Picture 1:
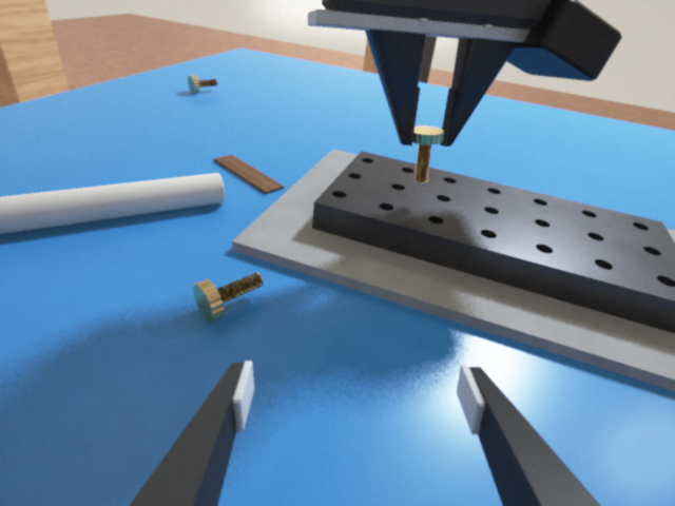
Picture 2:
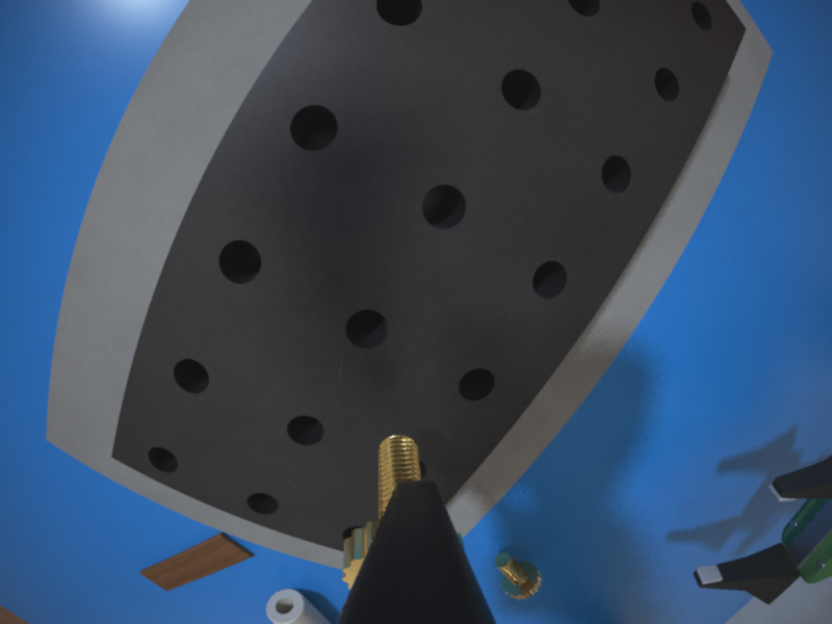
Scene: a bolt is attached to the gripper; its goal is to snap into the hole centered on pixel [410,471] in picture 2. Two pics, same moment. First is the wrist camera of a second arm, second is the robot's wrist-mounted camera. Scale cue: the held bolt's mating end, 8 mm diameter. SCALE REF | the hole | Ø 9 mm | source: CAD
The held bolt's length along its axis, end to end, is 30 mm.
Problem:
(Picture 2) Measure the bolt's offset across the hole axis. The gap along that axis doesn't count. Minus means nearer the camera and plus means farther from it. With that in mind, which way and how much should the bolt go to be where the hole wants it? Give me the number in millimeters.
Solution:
+21.2 mm
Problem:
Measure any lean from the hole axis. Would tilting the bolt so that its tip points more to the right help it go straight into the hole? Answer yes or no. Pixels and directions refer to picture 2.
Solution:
no
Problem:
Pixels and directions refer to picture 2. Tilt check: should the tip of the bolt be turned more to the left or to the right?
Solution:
left
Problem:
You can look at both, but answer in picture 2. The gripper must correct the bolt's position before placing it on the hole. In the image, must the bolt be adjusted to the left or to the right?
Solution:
To the right
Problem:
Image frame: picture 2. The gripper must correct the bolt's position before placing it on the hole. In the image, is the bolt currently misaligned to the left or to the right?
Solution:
To the left
